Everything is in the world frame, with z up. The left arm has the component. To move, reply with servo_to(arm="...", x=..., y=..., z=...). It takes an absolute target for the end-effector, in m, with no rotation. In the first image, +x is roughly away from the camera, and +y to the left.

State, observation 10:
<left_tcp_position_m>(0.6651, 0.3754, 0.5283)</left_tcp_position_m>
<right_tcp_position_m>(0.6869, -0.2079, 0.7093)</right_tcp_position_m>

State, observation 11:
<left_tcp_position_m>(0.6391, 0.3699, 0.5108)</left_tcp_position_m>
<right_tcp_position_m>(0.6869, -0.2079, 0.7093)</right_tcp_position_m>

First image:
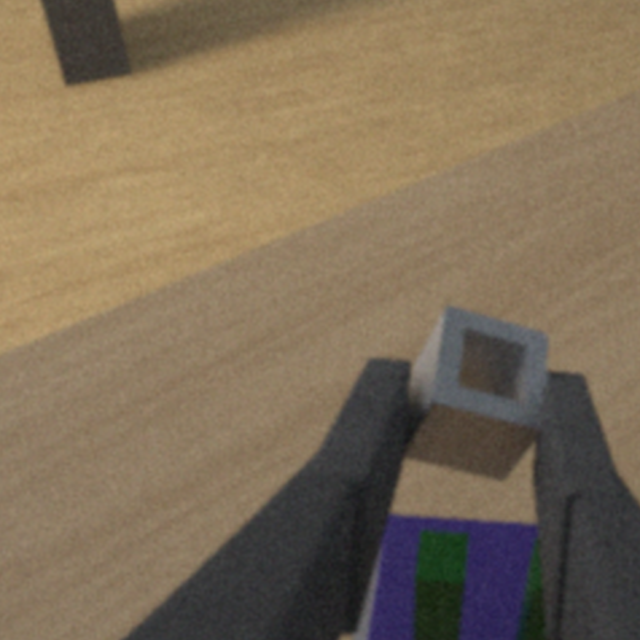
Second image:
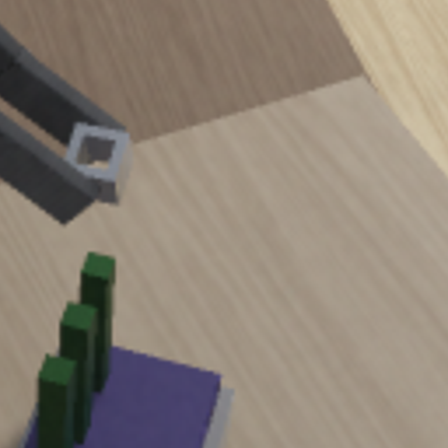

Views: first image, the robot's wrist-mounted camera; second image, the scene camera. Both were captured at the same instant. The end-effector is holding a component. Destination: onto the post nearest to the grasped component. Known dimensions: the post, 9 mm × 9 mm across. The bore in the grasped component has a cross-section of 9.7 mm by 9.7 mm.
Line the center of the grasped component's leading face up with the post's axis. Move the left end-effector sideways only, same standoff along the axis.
servo_to(arm="left", x=0.6392, y=0.3710, z=0.5108)
